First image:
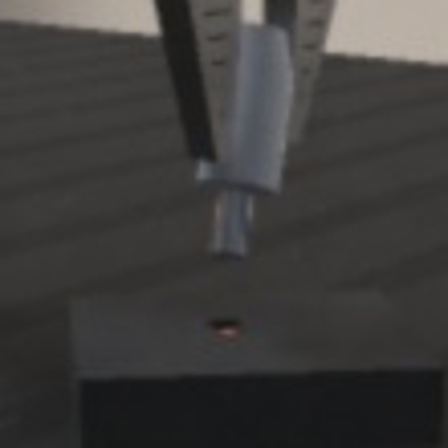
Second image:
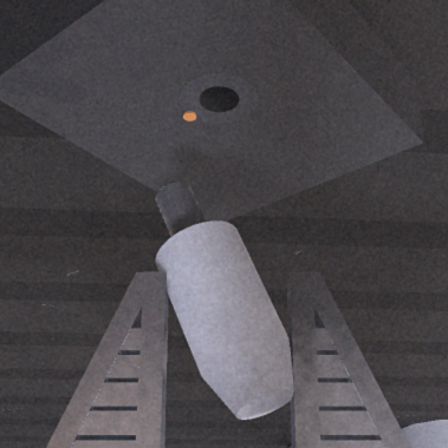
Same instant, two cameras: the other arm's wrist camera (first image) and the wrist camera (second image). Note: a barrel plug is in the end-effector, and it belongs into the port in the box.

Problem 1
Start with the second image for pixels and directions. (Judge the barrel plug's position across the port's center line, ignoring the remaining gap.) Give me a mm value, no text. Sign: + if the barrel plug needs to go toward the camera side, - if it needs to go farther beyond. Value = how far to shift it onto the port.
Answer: 5.1
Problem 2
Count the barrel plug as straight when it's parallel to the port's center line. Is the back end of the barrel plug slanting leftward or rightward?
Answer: It slants rightward.
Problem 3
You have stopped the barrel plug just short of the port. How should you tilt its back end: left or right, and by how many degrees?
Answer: Left, 21°
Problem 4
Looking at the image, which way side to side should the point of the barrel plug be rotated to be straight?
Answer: Right
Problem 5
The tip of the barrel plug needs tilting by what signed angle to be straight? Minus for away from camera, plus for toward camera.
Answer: +6°
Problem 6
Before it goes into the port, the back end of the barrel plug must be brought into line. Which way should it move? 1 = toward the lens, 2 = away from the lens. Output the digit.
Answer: 2
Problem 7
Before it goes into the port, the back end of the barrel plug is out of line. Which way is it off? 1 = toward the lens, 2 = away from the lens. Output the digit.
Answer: 1
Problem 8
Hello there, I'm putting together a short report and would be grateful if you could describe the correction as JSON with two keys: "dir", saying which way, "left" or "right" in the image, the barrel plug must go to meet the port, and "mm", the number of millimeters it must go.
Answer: {"dir": "right", "mm": 6.8}
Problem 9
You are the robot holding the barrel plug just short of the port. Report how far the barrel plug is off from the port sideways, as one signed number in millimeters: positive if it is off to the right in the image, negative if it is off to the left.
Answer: -6.8 mm
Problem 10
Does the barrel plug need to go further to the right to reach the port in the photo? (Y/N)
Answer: Y
